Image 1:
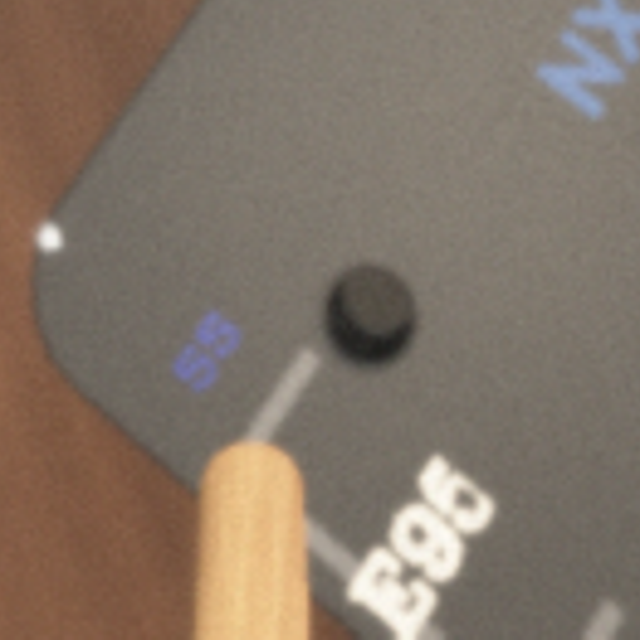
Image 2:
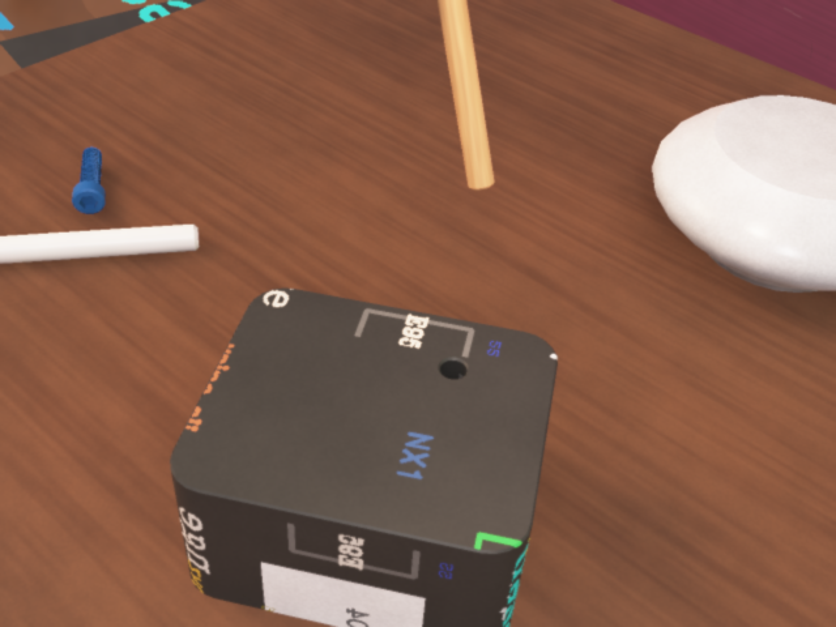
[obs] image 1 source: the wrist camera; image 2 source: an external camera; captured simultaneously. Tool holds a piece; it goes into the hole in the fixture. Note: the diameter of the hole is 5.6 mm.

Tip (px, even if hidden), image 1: (251, 488)
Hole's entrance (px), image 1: (368, 318)
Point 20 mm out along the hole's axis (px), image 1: (351, 353)
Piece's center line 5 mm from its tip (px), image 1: (251, 552)
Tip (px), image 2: (481, 186)
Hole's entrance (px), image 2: (453, 368)
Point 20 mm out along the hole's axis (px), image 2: (461, 296)
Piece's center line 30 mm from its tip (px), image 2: (454, 18)
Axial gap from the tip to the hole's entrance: 42.8 mm
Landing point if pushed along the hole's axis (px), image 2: (461, 353)
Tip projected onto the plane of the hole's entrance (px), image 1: (314, 374)

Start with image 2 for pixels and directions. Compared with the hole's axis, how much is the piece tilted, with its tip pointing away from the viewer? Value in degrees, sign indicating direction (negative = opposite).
-15.9

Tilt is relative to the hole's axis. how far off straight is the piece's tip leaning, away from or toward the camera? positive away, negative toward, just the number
-15.9°

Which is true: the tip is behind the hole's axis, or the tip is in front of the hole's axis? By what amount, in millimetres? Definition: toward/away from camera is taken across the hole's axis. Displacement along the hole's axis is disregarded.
Behind, 4.7 mm

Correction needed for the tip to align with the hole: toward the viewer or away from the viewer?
Toward

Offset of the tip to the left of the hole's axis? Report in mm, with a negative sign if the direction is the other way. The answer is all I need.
-1.3

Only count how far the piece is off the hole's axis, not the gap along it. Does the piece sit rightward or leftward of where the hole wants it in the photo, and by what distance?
Rightward, 1.3 mm

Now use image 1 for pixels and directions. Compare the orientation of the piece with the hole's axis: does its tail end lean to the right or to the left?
Right

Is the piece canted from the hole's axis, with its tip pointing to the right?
No
